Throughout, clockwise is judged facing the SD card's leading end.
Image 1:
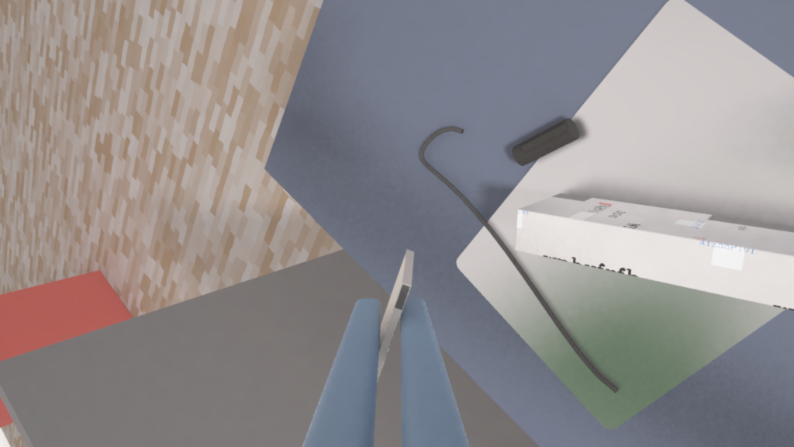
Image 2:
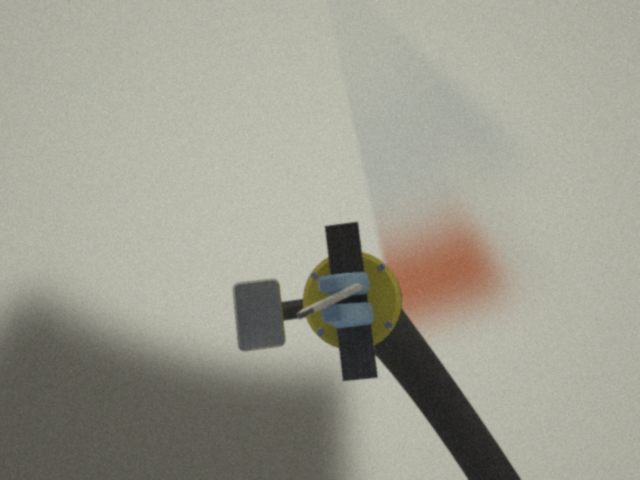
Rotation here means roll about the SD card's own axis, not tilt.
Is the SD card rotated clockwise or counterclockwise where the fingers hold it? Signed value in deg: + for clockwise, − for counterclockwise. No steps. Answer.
-19
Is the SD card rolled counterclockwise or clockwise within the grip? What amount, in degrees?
Counterclockwise, 19°
